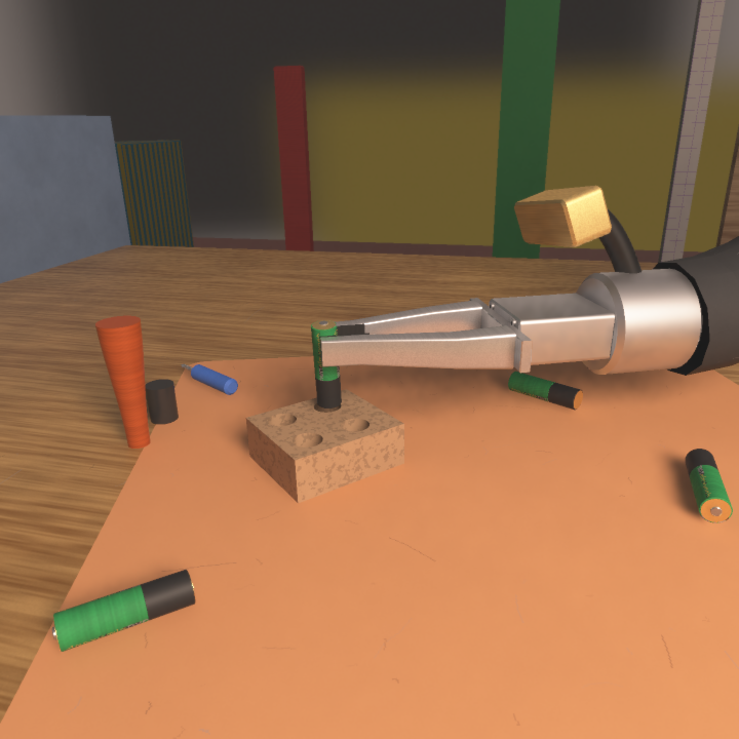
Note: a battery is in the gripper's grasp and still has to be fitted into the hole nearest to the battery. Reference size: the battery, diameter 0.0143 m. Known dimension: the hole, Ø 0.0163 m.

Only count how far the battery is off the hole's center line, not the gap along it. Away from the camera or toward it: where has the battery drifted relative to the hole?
Toward it

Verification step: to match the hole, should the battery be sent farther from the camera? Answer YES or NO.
YES

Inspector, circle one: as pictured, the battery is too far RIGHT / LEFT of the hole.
Right

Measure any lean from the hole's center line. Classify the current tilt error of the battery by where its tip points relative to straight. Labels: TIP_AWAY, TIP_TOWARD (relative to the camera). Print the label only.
TIP_AWAY

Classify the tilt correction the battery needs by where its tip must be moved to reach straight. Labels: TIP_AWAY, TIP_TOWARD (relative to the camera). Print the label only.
TIP_TOWARD

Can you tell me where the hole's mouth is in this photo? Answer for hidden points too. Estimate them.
(327, 406)

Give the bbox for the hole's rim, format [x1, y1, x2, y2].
[313, 400, 341, 412]

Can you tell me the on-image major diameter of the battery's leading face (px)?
24

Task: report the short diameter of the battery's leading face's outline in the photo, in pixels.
12

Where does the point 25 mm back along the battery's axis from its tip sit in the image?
(326, 364)

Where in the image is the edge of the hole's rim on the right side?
(341, 405)

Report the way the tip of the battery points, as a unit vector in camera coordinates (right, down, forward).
[0.03, 0.88, 0.47]

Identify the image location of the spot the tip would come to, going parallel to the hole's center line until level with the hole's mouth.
(329, 408)

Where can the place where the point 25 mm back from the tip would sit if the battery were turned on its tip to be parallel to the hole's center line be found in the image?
(327, 362)
